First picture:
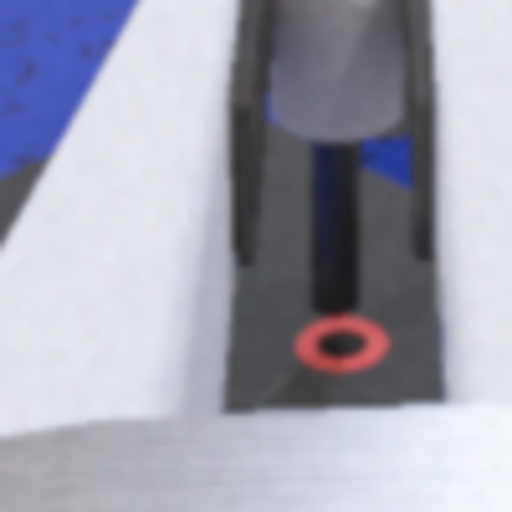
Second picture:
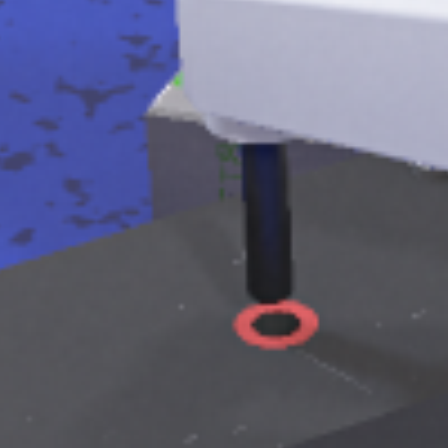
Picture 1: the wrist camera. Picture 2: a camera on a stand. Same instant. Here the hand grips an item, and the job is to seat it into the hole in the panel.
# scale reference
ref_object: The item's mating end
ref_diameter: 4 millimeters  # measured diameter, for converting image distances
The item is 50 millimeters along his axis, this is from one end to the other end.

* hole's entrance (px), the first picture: (341, 344)
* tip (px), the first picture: (334, 309)
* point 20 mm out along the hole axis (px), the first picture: (337, 123)
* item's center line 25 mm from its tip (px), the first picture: (338, 27)
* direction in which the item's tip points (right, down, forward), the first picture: [-0.05, 0.93, 0.36]
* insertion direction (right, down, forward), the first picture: [-0.03, 0.93, 0.36]
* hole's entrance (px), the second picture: (276, 324)
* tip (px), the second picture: (270, 297)
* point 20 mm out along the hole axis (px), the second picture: (265, 126)
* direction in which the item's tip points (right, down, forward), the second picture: [0.05, 0.89, 0.45]
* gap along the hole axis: 3.1 mm
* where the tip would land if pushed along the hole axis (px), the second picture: (272, 327)
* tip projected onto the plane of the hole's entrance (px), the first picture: (335, 343)
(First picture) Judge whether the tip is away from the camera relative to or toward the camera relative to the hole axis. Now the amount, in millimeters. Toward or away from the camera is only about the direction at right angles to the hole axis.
away, 0.2 mm
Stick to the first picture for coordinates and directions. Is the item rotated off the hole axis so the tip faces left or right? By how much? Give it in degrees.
left, 1.5°
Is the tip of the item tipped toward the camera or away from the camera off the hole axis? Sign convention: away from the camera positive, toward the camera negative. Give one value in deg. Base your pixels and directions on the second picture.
-1.4
